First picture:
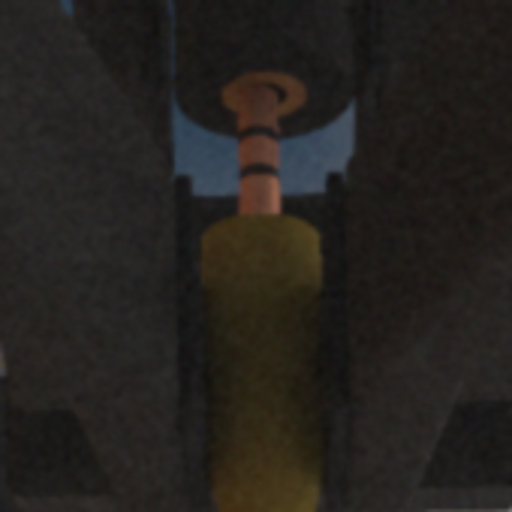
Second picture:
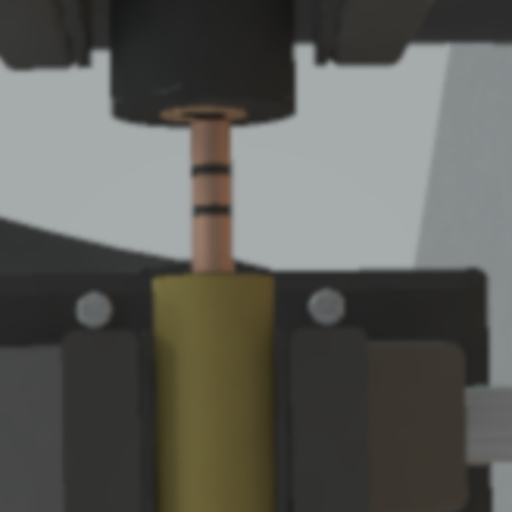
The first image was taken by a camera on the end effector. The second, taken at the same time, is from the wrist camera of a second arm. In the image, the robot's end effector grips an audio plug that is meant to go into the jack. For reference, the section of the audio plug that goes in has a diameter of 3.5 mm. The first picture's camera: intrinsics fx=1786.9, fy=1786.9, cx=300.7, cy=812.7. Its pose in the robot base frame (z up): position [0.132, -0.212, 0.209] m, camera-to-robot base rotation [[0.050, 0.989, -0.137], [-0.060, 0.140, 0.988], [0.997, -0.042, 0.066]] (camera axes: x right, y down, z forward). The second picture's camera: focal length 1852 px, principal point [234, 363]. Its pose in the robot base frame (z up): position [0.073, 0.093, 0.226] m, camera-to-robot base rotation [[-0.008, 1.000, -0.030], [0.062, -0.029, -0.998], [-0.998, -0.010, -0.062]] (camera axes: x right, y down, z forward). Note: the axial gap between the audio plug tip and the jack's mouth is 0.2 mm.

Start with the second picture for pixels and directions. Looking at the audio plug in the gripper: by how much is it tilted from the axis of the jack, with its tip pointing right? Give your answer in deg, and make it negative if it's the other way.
0
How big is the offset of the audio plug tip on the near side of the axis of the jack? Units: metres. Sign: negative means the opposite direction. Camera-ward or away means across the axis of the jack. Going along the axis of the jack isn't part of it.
-0.001
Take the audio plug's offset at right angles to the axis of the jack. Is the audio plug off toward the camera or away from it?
away
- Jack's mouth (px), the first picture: [264, 94]
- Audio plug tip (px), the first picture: [256, 90]
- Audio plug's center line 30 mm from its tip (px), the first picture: [265, 417]
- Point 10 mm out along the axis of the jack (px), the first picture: [266, 201]
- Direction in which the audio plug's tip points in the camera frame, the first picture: [-0.03, -0.99, 0.14]
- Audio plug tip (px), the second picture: [210, 117]
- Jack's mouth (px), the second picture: [203, 114]
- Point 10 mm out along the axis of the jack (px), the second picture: [205, 230]
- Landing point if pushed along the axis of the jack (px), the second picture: [210, 116]
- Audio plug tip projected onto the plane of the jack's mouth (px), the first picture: [256, 89]
